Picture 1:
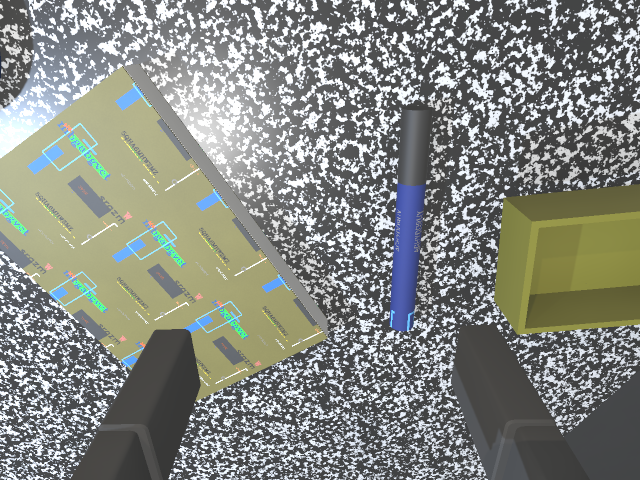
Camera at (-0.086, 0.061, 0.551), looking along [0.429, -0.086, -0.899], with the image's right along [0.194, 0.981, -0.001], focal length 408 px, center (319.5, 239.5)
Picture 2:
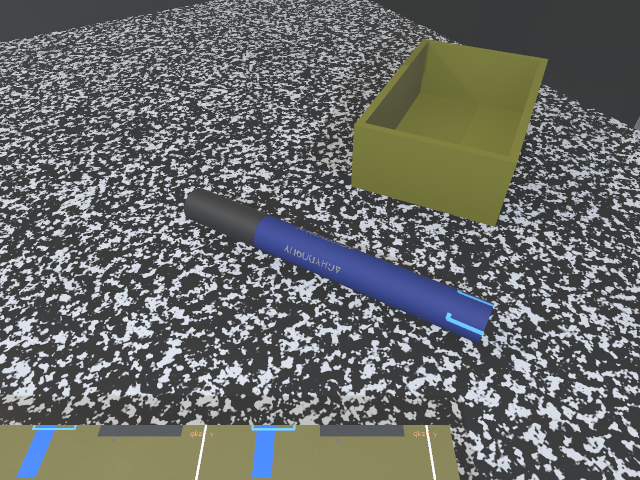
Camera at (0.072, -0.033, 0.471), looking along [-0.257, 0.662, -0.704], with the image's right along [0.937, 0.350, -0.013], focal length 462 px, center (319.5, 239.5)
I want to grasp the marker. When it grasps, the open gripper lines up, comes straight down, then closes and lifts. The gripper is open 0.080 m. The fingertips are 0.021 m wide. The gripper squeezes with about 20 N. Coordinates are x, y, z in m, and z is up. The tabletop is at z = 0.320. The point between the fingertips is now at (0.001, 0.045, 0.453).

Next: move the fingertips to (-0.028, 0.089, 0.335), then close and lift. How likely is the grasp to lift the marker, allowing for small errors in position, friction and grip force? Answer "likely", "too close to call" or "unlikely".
unlikely
